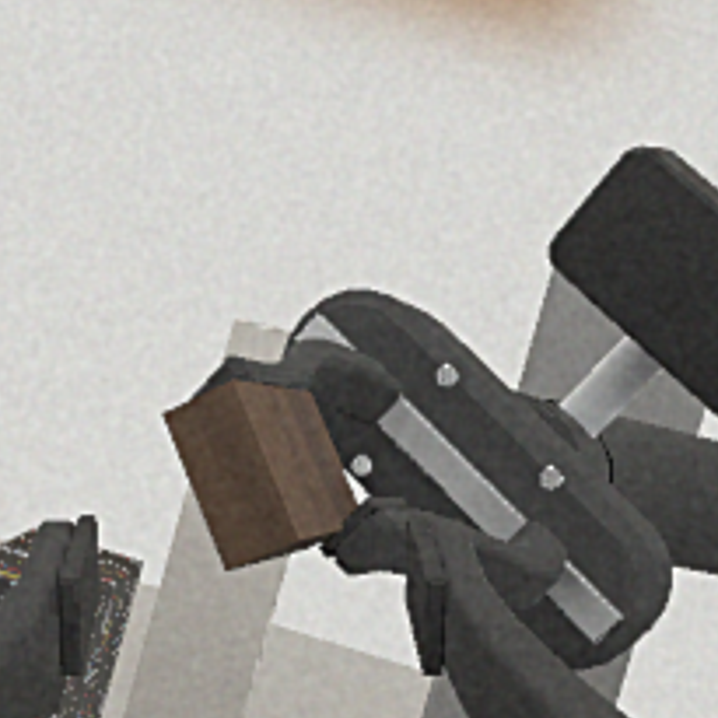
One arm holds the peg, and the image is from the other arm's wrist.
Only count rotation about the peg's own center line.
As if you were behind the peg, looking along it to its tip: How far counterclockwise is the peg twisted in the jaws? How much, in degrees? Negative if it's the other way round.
22
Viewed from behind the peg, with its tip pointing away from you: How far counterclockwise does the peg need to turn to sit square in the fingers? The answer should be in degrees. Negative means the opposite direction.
-22
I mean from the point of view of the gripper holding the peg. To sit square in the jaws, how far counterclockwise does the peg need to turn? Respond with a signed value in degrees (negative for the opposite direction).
-22
